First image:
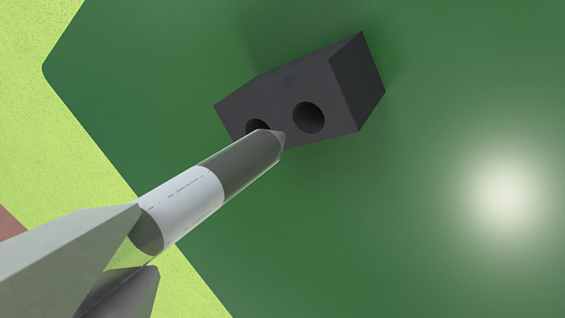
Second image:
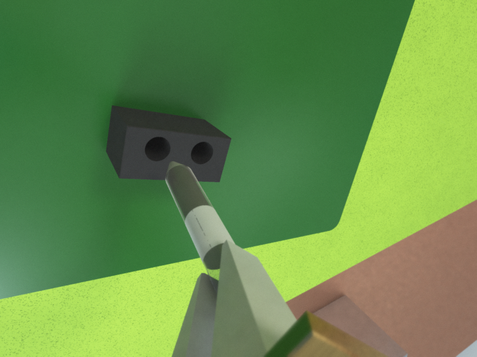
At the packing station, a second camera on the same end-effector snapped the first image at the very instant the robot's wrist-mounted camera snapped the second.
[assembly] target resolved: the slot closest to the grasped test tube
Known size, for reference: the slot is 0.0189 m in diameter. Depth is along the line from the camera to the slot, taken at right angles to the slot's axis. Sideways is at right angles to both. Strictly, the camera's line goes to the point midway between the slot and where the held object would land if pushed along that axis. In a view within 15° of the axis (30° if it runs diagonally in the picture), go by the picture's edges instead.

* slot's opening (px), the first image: (308, 118)
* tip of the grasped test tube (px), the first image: (281, 135)
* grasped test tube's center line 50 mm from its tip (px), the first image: (218, 178)
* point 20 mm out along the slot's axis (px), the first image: (291, 135)
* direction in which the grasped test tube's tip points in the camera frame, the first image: [0.49, -0.38, 0.79]
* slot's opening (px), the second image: (157, 149)
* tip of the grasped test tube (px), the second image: (172, 164)
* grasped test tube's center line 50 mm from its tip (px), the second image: (196, 209)
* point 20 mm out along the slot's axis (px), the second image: (166, 159)
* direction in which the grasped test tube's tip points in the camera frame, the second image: [-0.40, -0.56, 0.73]
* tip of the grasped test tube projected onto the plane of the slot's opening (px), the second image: (162, 152)
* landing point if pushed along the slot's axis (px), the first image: (301, 116)

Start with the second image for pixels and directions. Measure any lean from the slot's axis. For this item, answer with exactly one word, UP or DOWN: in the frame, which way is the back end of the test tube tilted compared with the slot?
DOWN

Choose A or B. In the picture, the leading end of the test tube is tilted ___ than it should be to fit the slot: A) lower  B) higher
B

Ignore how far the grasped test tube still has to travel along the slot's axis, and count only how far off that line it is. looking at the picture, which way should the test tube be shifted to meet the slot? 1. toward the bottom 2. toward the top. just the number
2

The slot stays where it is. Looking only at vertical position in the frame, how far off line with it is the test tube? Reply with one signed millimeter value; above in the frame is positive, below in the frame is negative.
-3.0 mm

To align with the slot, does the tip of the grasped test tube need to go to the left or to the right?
left

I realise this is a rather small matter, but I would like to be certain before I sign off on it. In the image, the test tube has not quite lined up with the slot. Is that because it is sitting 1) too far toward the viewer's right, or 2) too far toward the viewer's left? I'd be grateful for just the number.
1

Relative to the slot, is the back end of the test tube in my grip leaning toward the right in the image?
No
